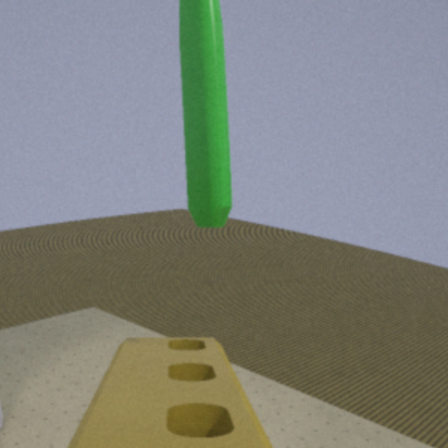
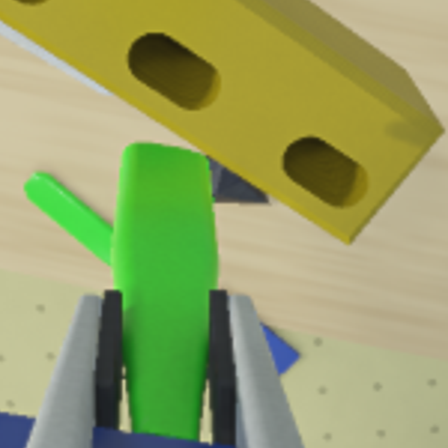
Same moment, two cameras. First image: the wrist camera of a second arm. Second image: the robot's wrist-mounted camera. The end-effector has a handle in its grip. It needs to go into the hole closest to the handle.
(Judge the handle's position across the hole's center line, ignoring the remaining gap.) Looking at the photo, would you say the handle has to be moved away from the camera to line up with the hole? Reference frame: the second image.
No
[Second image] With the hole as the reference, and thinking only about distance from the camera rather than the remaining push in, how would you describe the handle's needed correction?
Closer to the camera
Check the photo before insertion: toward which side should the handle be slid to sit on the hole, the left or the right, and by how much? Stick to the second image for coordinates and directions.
The right, 3 mm
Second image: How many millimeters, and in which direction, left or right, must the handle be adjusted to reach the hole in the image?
3 mm, right
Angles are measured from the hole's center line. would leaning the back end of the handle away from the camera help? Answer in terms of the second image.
yes
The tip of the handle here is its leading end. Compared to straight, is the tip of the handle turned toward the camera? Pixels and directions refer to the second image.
No
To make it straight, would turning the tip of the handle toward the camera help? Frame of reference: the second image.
Yes
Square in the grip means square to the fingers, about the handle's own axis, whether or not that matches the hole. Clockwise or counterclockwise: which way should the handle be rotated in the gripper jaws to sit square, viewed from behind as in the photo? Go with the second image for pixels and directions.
Counterclockwise
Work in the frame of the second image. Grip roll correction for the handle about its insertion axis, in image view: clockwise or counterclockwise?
counterclockwise
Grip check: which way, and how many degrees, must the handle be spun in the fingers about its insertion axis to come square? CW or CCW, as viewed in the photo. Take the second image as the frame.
CCW 10°
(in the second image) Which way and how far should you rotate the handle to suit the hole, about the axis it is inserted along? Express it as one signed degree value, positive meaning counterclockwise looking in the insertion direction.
-25°
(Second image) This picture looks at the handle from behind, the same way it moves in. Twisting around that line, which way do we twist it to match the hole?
Clockwise.
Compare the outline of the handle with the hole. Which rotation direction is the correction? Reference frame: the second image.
Clockwise
